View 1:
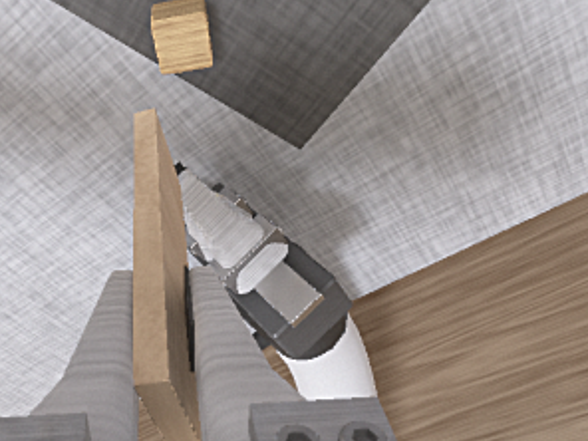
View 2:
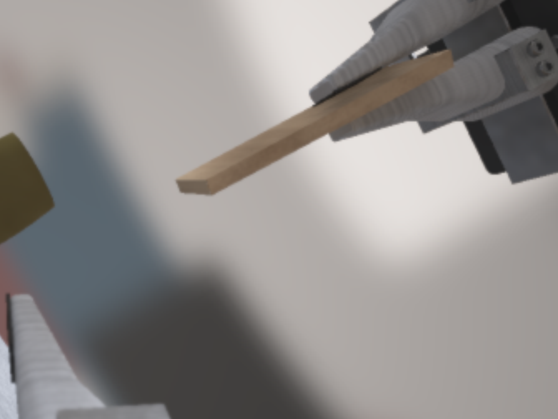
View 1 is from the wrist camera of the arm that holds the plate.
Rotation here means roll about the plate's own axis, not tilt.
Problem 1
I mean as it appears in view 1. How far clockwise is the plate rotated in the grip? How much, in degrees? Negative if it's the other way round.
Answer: -15

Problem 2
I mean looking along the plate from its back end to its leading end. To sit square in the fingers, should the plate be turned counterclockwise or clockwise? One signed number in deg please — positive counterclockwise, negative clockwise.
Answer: -15
